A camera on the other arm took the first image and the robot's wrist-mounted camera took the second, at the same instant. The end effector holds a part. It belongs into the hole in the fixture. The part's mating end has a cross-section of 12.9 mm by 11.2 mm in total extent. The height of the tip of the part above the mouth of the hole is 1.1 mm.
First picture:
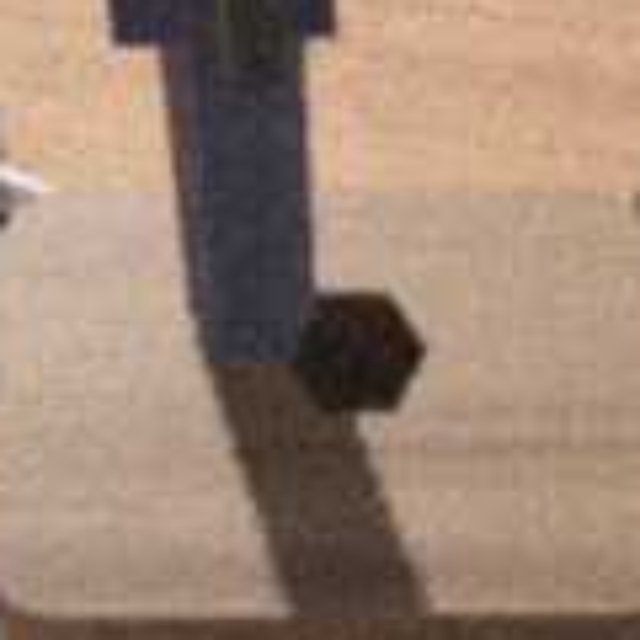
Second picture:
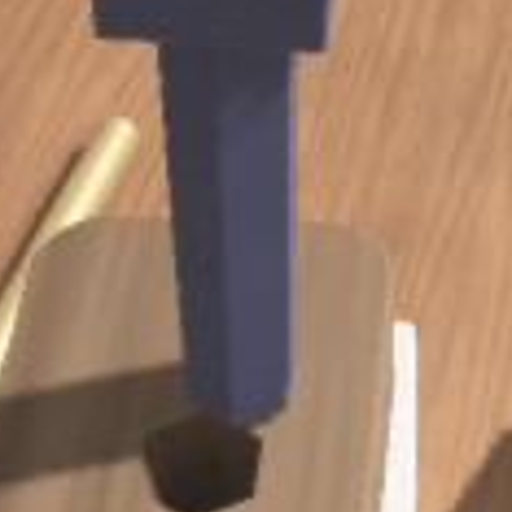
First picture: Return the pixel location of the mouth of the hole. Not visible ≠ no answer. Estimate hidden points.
[354, 349]
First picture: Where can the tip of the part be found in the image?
[253, 315]
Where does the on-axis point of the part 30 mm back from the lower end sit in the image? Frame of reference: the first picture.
[238, 136]
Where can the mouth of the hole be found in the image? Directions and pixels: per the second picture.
[200, 464]
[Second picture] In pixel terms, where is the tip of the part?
[241, 385]
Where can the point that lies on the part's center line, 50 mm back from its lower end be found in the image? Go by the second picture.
[228, 24]
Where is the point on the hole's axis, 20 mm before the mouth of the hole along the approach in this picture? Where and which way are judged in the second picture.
[173, 353]
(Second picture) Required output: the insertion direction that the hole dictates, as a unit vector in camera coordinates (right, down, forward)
[0.08, 0.50, 0.86]
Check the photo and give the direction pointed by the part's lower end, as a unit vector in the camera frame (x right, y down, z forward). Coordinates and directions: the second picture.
[0.00, 0.53, 0.85]
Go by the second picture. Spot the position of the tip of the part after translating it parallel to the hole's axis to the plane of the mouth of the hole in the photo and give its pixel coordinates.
[242, 391]
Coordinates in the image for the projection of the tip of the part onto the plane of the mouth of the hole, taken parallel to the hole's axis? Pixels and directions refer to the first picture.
[253, 320]
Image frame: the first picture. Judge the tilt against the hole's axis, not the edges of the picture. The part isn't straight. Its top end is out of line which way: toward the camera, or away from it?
away
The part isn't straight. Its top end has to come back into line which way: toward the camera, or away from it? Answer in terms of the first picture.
toward
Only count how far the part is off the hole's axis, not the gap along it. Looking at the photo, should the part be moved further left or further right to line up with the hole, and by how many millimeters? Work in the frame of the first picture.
Further right, 10.3 mm
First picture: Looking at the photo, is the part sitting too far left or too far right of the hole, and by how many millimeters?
Too far left, 10.3 mm
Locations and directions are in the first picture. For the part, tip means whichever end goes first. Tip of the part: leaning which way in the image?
Right
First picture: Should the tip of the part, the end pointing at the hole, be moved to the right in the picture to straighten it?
No
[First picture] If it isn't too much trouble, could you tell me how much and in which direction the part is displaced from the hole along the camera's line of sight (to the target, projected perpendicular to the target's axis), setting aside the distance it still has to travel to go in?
2.4 mm away from the camera
